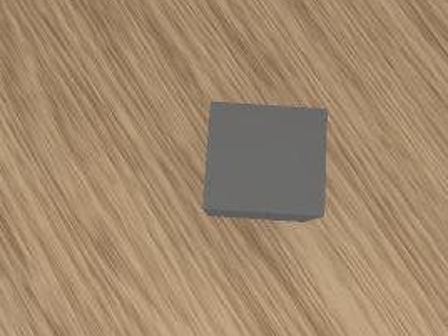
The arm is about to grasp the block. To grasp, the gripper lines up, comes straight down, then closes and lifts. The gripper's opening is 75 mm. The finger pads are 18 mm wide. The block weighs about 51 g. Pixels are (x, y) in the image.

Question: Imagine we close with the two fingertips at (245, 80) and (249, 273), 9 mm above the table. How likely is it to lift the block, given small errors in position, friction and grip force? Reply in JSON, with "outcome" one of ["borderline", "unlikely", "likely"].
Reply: {"outcome": "likely"}
